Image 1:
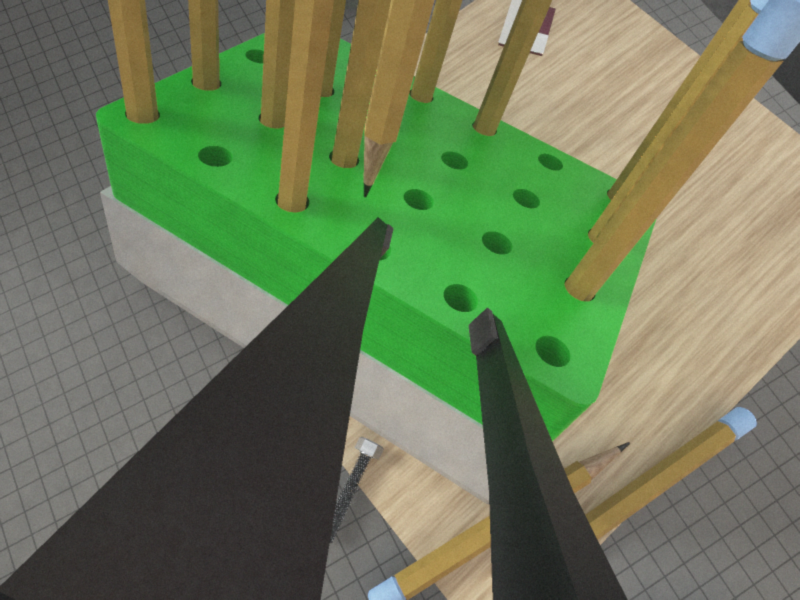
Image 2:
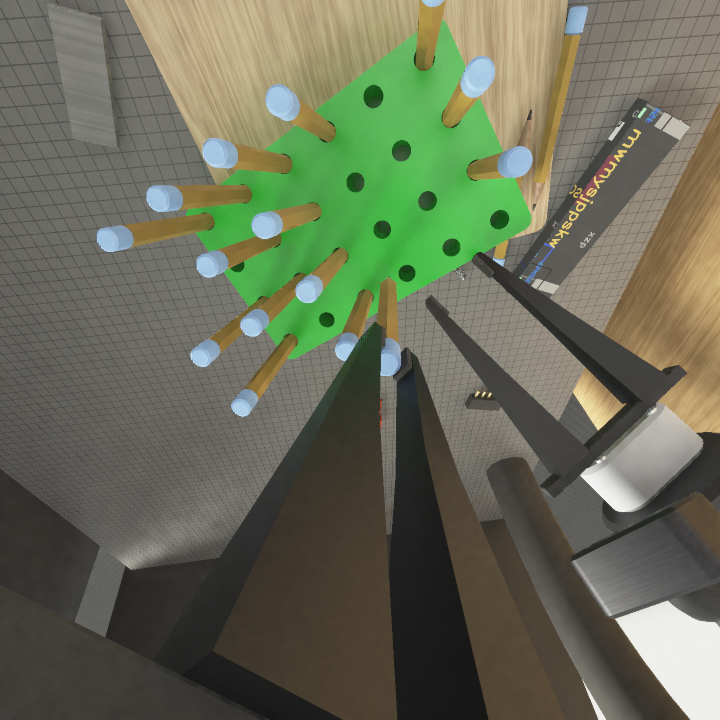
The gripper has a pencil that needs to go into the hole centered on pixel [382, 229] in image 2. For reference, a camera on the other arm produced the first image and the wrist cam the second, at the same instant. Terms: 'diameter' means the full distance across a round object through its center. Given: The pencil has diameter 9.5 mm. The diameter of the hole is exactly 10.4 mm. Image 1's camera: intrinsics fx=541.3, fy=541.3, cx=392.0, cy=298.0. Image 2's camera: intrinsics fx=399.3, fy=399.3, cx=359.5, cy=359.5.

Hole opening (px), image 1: [418, 199]
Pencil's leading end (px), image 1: [365, 196]
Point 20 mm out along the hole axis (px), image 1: [435, 149]
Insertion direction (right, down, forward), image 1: [-0.22, 0.62, 0.75]
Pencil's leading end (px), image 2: [388, 276]
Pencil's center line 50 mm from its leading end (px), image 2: [388, 302]
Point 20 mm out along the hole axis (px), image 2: [380, 233]
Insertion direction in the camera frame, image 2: [0.11, -0.40, 0.91]
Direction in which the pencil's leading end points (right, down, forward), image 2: [0.07, -0.43, 0.90]
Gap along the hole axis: 10.9 mm
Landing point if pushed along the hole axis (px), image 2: [389, 273]
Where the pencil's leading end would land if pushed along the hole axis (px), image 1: [358, 223]

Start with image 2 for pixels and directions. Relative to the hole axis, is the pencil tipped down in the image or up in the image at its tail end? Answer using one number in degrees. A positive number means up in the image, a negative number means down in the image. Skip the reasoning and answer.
-2

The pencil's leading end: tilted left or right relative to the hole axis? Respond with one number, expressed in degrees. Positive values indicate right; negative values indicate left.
-2

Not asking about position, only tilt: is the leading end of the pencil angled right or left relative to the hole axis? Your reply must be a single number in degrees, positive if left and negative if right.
2

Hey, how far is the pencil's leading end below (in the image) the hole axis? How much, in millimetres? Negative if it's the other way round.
25.1

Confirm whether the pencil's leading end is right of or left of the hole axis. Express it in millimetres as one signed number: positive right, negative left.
5.0

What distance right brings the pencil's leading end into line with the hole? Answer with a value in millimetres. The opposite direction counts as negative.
-5.0
